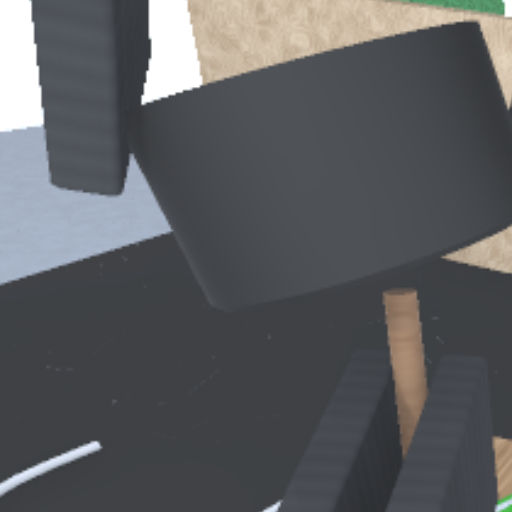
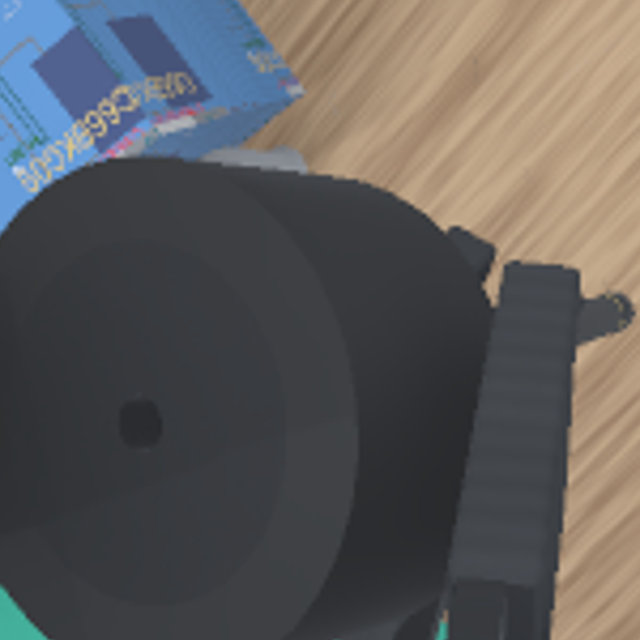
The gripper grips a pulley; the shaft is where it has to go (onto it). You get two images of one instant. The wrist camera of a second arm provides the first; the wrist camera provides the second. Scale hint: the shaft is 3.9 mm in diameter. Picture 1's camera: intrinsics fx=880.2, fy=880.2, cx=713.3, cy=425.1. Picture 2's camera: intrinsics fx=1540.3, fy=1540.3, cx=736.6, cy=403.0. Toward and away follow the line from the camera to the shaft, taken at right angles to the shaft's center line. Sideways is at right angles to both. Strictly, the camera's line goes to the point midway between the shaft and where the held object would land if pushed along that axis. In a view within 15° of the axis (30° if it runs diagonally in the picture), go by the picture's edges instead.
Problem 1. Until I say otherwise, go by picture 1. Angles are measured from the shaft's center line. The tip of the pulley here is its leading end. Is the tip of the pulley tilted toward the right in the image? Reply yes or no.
yes

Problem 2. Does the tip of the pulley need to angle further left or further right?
Further left

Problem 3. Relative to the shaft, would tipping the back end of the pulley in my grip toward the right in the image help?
Yes

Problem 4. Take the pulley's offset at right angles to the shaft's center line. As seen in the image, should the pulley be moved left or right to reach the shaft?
Right

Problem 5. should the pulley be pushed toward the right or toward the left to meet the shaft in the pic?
toward the right

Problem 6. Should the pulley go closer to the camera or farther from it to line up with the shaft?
Farther
